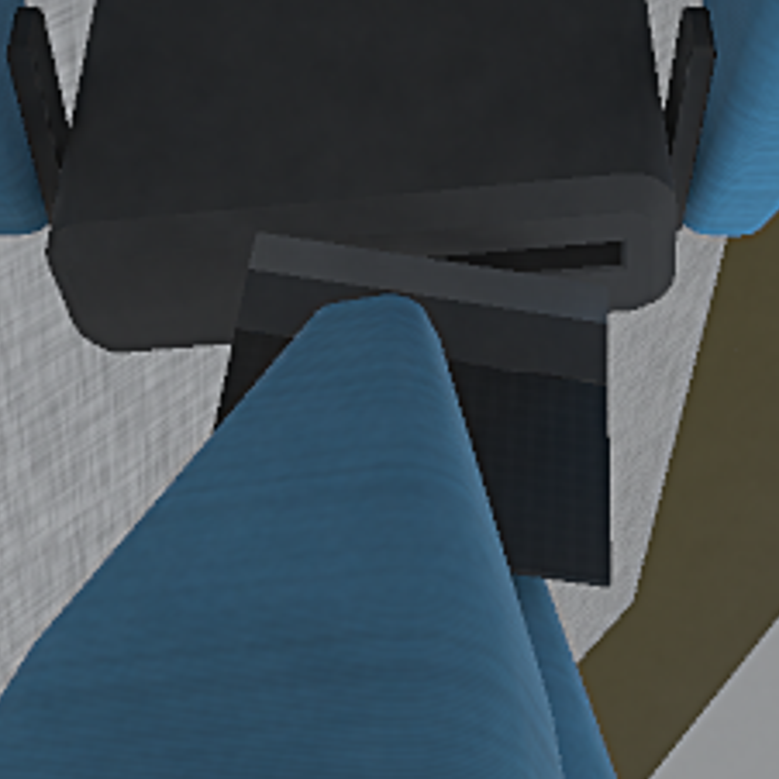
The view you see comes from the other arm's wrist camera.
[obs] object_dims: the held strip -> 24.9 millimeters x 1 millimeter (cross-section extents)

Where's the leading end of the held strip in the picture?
(431, 264)
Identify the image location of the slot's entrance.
(439, 271)
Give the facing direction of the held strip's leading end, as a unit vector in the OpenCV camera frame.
[0.08, -0.73, 0.68]
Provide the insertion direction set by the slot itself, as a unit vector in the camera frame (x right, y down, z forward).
[0.00, -0.80, 0.61]
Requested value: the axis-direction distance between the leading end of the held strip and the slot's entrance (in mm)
2 mm
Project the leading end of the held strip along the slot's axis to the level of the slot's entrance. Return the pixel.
(431, 246)
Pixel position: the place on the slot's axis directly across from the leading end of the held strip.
(440, 289)
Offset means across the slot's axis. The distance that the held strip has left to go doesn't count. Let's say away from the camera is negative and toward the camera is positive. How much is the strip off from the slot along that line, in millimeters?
+2 mm
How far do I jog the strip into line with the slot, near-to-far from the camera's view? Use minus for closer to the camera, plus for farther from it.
+2 mm
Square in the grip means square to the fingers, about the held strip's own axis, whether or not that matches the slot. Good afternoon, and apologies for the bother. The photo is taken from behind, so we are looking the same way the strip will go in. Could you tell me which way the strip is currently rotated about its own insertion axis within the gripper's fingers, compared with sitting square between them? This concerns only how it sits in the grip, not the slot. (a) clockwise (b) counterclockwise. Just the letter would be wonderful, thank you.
a
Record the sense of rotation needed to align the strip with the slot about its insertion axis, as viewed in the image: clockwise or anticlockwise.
anticlockwise
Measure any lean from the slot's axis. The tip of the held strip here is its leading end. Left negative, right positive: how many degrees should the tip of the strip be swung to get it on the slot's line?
-4°
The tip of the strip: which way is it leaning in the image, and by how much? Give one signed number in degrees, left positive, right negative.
-4°
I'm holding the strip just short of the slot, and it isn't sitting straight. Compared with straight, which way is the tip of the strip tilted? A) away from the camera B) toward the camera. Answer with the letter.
A
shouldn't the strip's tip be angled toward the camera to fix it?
yes
